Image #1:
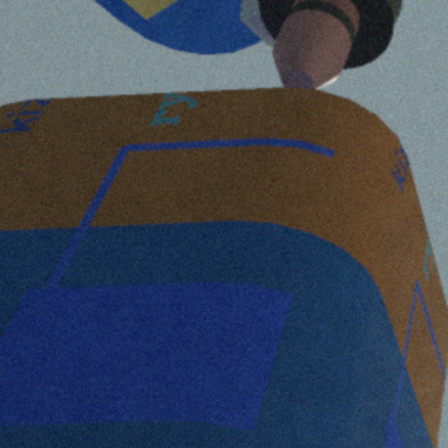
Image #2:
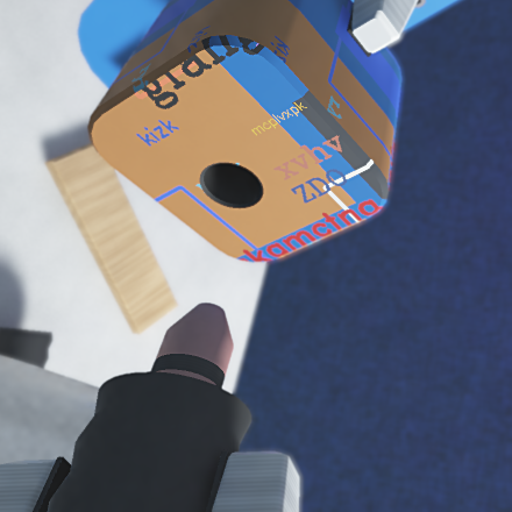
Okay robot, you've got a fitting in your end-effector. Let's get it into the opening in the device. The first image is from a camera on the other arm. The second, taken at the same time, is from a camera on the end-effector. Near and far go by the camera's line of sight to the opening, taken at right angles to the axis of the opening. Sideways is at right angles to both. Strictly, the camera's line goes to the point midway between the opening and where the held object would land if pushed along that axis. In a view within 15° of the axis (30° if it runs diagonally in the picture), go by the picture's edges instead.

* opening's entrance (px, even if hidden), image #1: x=285, y=255
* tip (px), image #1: x=297, y=82
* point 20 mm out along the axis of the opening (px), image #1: x=326, y=123
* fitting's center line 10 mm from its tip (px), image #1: x=318, y=35
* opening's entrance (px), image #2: x=231, y=186
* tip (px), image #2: x=210, y=310
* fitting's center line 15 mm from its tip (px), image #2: x=175, y=412
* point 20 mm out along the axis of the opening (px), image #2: x=198, y=276
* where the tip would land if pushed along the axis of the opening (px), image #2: x=256, y=175
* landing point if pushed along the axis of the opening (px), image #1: x=232, y=259
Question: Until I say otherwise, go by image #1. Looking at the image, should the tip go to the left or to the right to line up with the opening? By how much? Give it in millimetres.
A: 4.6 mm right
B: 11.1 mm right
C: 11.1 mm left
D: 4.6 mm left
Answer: A
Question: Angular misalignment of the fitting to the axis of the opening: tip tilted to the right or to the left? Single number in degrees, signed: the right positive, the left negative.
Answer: -2
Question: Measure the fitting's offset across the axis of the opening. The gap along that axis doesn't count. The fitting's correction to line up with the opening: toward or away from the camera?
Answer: Toward
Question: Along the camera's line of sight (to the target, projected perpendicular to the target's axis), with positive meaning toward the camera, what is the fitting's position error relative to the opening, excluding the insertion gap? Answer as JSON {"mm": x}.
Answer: {"mm": -2.8}
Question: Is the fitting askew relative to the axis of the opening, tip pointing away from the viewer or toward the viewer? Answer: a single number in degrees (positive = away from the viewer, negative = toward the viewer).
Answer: 0
